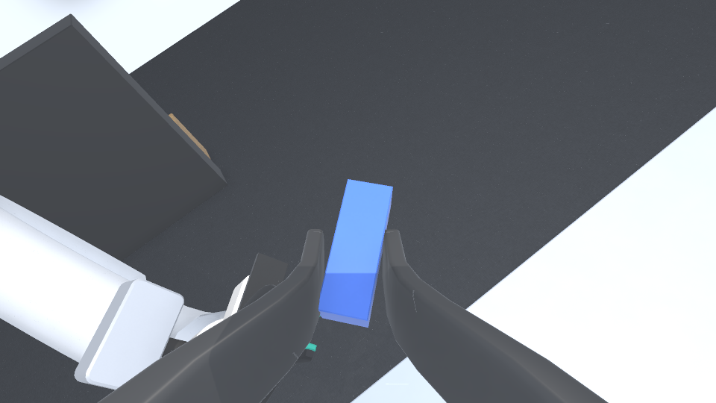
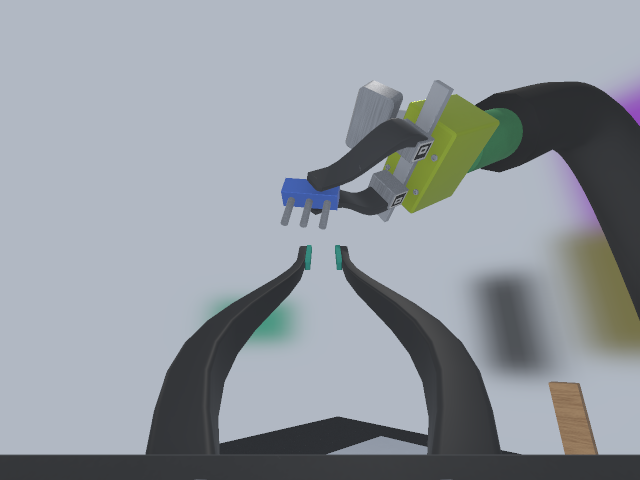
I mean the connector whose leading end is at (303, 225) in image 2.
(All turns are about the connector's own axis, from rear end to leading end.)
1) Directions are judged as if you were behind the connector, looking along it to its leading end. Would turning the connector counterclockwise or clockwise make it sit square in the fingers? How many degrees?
counterclockwise, 11.8°
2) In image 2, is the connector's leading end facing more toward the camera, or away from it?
toward
